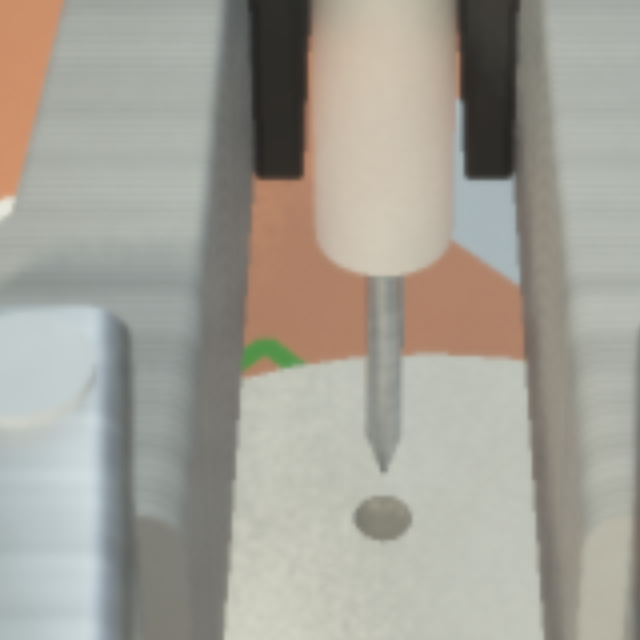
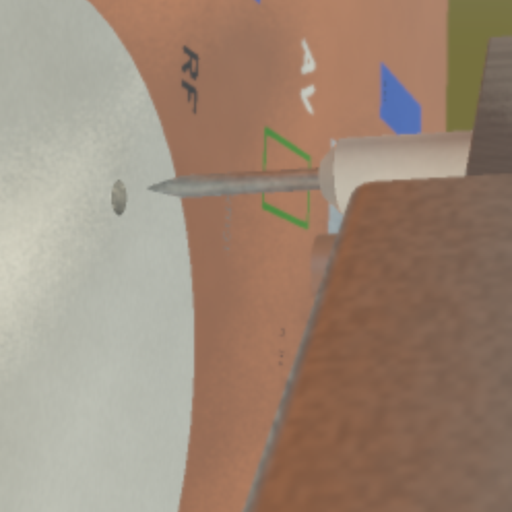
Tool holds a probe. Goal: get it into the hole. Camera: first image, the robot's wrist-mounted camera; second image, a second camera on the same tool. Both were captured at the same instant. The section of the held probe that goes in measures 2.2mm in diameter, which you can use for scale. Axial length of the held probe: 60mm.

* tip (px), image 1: [383, 471]
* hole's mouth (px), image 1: [382, 517]
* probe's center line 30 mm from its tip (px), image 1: [383, 80]
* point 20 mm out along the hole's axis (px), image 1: [389, 281]
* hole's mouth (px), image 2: [119, 197]
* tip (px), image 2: [148, 188]
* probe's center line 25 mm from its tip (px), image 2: [400, 174]
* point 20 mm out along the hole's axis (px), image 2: [320, 194]
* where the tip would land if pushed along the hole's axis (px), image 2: [124, 189]
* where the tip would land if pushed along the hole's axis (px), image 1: [383, 497]

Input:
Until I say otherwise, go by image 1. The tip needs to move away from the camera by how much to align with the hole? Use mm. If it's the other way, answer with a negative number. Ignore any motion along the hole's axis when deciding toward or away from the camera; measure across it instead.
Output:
-1.5

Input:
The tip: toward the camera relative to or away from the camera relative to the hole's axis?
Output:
away

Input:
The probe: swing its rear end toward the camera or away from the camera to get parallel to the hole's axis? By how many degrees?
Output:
toward, 2 deg

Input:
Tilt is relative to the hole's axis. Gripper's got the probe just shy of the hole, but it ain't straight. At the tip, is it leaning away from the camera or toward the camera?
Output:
Toward
